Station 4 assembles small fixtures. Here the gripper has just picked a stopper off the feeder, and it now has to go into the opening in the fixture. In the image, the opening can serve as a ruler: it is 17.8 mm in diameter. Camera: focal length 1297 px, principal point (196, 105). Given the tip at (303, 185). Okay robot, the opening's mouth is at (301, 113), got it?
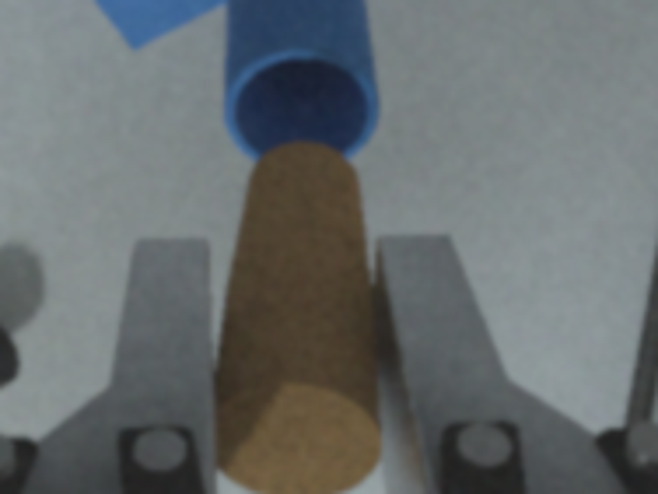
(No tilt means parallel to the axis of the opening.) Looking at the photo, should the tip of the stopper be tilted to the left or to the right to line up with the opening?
To the left.
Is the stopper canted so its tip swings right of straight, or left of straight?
Right
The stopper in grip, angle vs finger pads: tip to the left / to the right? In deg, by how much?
right, 6 deg
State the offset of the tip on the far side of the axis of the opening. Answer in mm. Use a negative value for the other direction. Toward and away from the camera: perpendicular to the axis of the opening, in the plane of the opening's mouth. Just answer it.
+4.0
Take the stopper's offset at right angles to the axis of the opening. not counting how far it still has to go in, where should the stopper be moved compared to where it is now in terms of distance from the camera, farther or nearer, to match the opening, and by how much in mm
nearer, 4.0 mm
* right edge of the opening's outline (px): (368, 109)
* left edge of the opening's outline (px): (234, 116)
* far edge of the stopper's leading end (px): (306, 227)
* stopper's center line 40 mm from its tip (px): (293, 432)
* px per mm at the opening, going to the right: 7.6
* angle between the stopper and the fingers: 6 deg
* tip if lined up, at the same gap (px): (303, 161)
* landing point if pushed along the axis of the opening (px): (301, 137)
